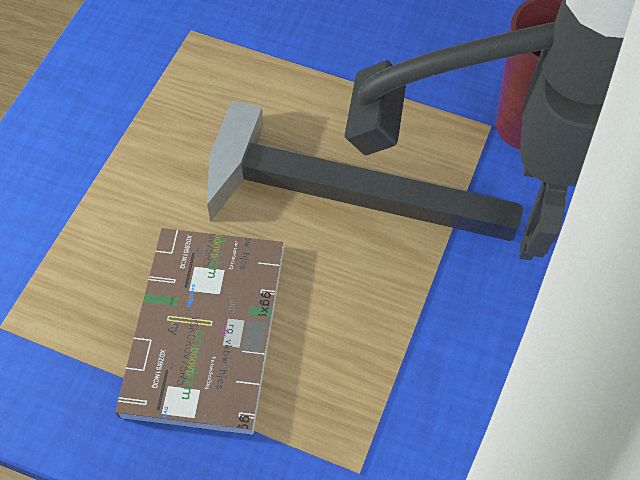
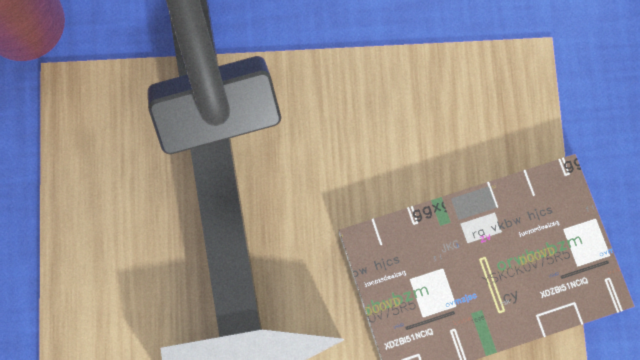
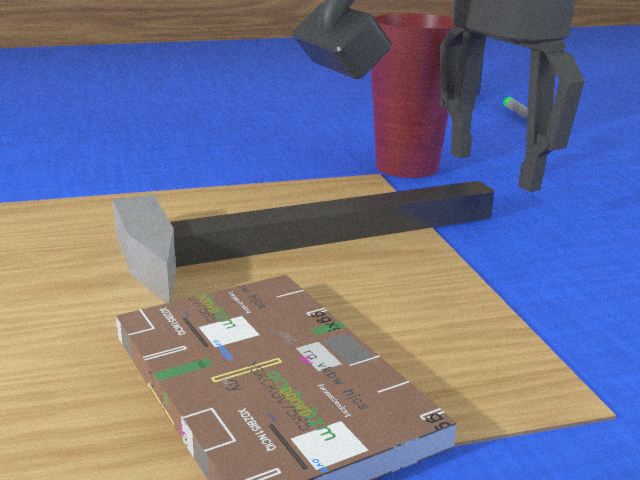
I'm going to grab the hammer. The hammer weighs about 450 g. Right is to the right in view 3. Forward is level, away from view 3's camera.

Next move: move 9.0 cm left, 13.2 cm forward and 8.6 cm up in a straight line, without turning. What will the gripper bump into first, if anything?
The cup
